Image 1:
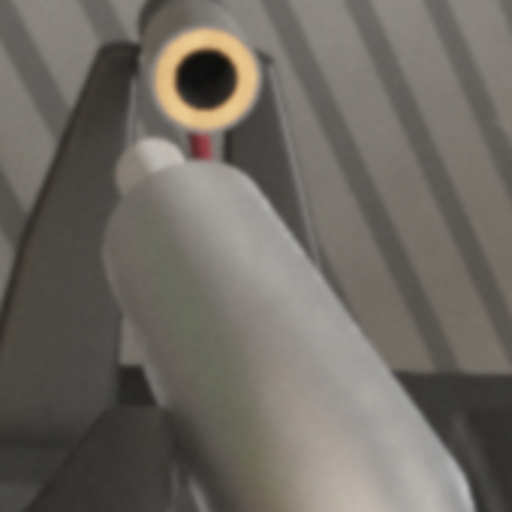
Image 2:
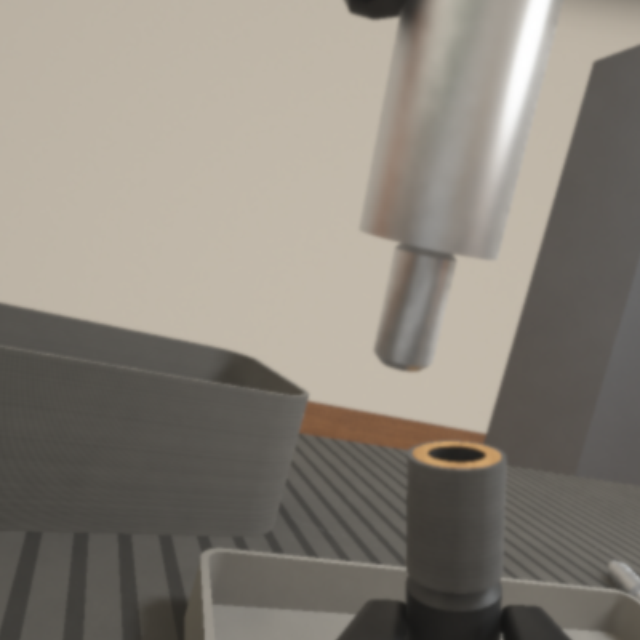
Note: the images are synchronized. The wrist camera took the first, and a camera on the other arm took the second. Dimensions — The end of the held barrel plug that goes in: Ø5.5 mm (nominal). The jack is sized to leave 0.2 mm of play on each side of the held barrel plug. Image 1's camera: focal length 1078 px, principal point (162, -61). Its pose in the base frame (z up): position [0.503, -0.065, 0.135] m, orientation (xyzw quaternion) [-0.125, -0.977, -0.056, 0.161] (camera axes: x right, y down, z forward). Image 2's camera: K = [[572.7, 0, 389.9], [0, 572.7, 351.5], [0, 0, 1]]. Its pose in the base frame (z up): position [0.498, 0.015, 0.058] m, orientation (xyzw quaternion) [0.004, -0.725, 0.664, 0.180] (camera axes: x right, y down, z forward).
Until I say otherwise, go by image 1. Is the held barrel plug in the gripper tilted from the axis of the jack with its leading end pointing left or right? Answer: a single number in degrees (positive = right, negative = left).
-9
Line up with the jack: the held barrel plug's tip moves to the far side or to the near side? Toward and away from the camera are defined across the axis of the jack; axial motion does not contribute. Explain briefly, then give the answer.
Image 1: leading end at (147, 166), jack at (205, 79)
Image 2: leading end at (401, 364), jack at (456, 454)
Let g be the gap along the axis, d the offset away from image 1's camera, and s the offset to the right in image 1
s ≈ -6.8 mm
In image 1 it looks 4.4 mm out along the axis: 0.29 g + 0.95 d + 0.12 s = 4.4
In image 2 it looks 7.8 mm out along the axis: 0.96 g - 0.26 d + 0.11 s = 7.8
Solving: g = 9.6 mm, d = 2.6 mm
Answer: Near side
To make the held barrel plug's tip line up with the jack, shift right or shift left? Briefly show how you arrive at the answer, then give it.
Leading end at (147, 166), jack at (205, 79)
Gap along the axis ≈ 9.7 mm
Pushed straight in, it lands at (140, 128)
Its miss has a component of 76.7 px left
Scale that way ≈ 11.33 px/mm
Offset = 76.7 / 11.33 = 6.8 mm
Answer: Right
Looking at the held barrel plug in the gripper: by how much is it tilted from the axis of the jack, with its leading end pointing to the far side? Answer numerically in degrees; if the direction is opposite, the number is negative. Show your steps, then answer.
If it were straight, the held barrel plug would be seen about 20° from end-on
It's seen about 31° from end-on
Its back end leans 31 - 20 = 11° to the far side, so its leading end points to the near side
Answer: -11
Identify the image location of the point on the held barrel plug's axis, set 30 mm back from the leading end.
(288, 424)
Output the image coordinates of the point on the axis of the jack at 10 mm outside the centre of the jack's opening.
(220, 112)
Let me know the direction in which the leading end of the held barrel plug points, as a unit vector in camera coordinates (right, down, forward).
[-0.27, -0.27, 0.93]
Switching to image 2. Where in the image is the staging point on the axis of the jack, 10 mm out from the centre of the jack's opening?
(458, 355)
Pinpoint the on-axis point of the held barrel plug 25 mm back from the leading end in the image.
(466, 69)
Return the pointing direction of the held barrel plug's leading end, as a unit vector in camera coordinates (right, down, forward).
[-0.20, 0.95, 0.25]
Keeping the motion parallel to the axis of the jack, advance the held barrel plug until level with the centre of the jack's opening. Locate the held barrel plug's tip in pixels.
(399, 467)
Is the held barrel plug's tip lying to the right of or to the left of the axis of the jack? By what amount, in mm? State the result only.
Left, 5.4 mm
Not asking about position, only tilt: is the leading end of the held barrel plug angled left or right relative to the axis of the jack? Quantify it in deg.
Left, 12 degrees
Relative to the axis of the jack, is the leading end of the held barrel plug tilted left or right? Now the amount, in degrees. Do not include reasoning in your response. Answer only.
Left, 12 degrees
